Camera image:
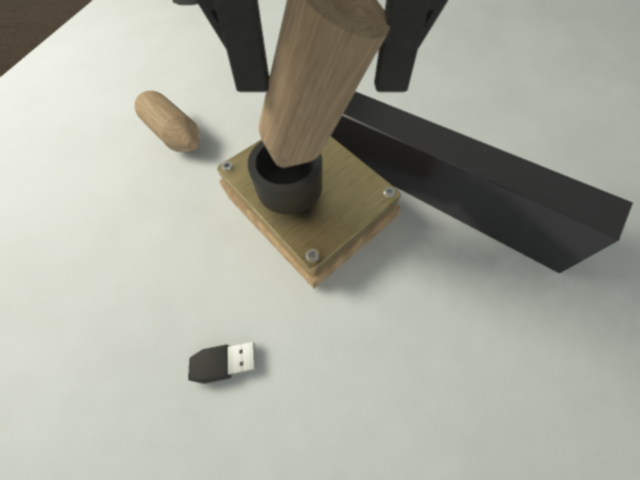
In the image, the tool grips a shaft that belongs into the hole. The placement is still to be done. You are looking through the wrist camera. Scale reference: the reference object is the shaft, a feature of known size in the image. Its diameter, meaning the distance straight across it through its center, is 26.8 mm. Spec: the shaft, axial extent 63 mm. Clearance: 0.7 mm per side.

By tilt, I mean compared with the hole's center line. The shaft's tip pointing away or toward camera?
away
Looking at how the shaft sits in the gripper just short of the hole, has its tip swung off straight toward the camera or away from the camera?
Its tip has swung 6.2° away from the camera.
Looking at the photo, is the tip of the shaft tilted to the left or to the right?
To the left.
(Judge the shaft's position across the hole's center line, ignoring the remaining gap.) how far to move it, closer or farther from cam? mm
farther, 4.3 mm
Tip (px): [282, 160]
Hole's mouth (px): [284, 160]
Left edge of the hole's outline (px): [255, 165]
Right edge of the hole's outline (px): [313, 156]
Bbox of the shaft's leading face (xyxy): [274, 153, 290, 167]
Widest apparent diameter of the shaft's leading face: 17 px
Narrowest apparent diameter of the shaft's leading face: 13 px
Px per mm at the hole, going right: 2.1
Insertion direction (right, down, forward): [0.00, 0.43, 0.90]
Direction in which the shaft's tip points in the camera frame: [-0.37, 0.37, 0.85]
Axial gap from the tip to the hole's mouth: 5.1 mm
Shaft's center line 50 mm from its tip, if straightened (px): [258, 35]
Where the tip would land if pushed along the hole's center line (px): [283, 168]
